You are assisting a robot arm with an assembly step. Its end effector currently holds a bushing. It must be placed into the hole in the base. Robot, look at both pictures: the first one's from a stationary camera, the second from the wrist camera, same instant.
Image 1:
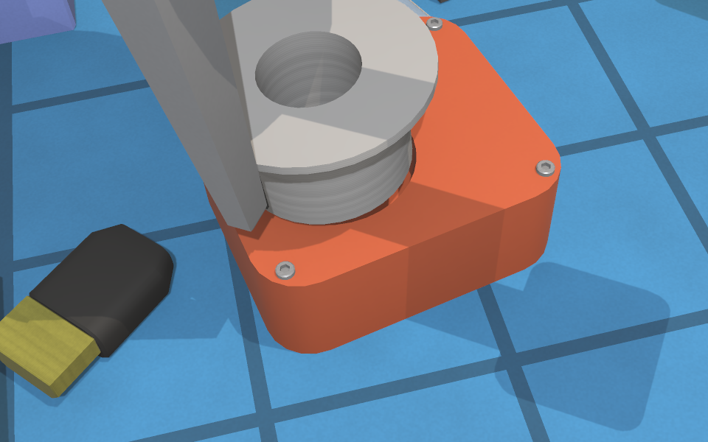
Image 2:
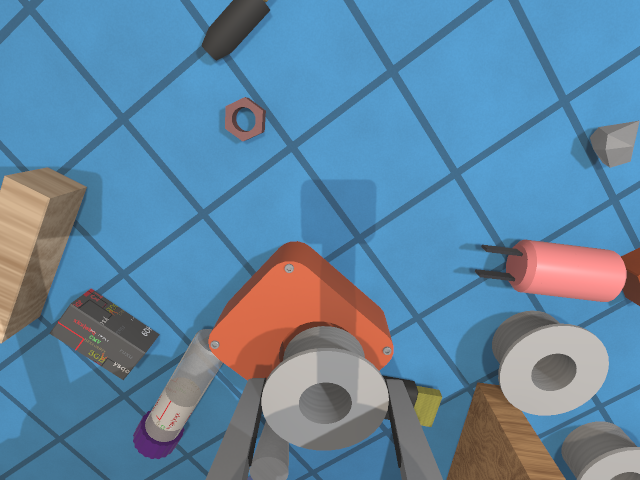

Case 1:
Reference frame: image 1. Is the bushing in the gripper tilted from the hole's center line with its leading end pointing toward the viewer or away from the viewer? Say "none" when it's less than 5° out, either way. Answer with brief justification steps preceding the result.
If it were straight, the bushing would be seen about 42° from end-on
It's seen about 42° from end-on
Its tail end leans 42 - 42 = 0°
Answer: none
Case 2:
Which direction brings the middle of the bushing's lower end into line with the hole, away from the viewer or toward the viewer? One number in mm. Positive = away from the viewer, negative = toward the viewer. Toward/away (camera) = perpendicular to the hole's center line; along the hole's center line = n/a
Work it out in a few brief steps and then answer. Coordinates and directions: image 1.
Image 1: leading end at (326, 155), hole at (330, 156)
Image 2: leading end at (324, 360), hole at (319, 357)
Let g be the gap along the axis, d the offset away from image 1's camera, and s the offset to the right in image 1
s ≈ -0.9 mm
In image 1 it looks 0.5 mm out along the axis: 0.66 g + 0.75 d = 0.5
In image 2 it looks 2.3 mm across the axis (right is positive): -0.86 d - 0.52 s = 2.3
Solving: g = 3.2 mm, d = -2.1 mm
Answer: 2.1
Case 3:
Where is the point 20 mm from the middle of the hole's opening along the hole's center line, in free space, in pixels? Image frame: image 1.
(323, 92)
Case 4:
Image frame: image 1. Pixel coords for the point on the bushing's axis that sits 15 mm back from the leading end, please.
(316, 107)
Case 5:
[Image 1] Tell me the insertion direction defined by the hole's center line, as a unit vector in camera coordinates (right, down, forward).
[0.06, 0.61, 0.79]
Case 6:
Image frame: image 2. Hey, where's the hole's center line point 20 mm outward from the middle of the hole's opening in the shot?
(318, 385)
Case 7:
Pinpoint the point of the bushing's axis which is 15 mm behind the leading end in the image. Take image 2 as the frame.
(324, 383)
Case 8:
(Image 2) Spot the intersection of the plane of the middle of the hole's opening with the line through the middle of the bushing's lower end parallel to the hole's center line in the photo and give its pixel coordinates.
(324, 356)
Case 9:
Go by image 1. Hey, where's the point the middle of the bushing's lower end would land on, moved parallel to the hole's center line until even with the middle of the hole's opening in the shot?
(327, 164)
